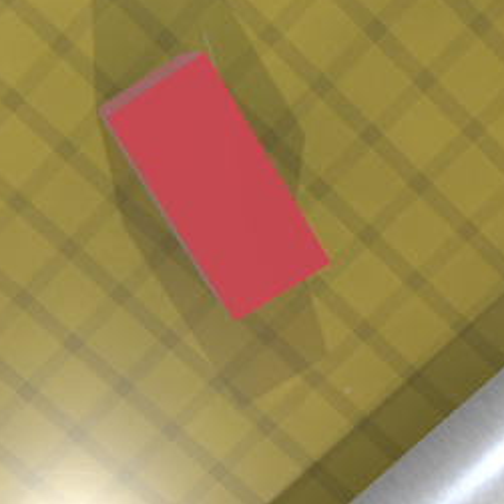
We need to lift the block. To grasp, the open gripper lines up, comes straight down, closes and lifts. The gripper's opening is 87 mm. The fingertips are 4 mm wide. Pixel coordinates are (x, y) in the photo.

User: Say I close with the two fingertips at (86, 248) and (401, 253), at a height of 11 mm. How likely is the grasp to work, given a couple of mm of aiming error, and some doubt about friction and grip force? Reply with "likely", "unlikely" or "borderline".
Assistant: borderline
